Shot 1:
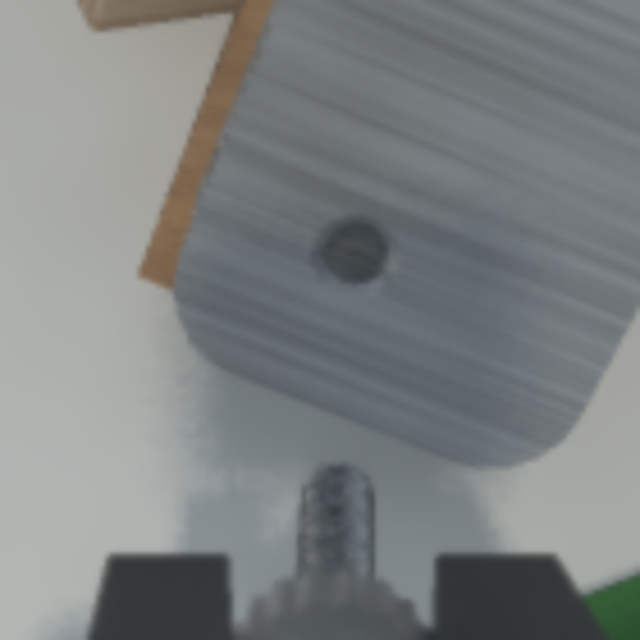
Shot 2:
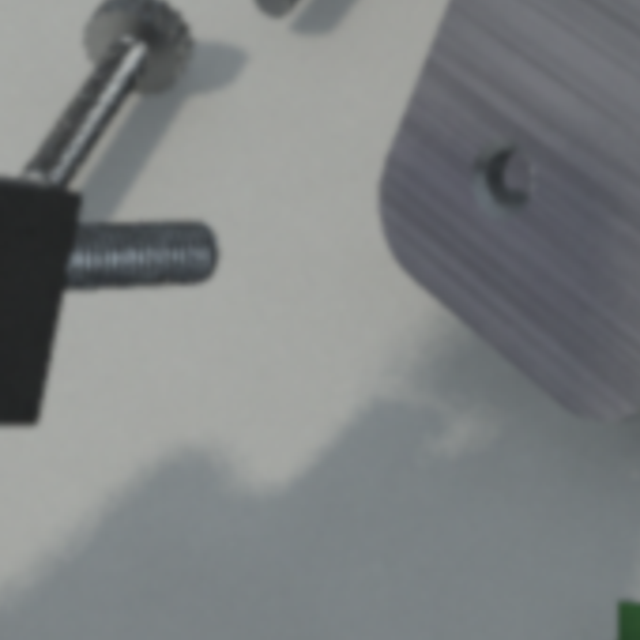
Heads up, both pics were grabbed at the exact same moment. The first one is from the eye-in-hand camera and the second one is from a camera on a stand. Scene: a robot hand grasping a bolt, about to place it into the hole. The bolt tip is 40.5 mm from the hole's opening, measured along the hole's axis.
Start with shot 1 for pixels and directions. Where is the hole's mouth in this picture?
[355, 257]
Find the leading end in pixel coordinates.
[337, 493]
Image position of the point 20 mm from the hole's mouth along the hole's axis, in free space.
[351, 330]
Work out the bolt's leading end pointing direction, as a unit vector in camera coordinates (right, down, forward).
[0.08, -0.46, 0.89]
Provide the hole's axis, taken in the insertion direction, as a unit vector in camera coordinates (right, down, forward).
[0.09, -0.47, 0.88]
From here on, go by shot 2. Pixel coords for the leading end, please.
[200, 252]
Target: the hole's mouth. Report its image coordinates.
[502, 178]
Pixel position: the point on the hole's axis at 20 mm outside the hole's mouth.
[368, 181]
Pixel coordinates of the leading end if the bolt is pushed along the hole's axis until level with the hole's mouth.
[492, 236]
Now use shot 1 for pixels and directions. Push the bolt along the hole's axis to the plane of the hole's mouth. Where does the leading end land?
[347, 317]
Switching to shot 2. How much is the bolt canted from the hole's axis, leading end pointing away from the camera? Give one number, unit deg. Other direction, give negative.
1
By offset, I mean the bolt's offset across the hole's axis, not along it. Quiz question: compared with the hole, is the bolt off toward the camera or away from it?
Away from it
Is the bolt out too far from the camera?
Yes
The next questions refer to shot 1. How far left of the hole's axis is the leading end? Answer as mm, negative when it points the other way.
0
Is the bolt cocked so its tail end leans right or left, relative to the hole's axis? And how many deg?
0 degrees
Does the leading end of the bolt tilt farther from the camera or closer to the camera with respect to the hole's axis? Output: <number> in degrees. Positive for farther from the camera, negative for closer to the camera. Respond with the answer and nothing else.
1
